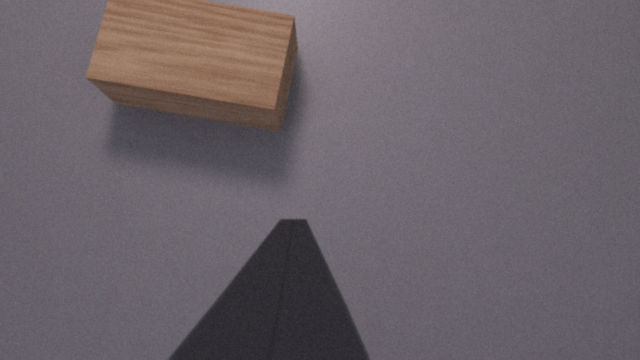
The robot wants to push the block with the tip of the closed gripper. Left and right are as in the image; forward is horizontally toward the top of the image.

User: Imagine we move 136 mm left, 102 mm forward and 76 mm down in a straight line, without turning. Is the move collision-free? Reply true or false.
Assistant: true
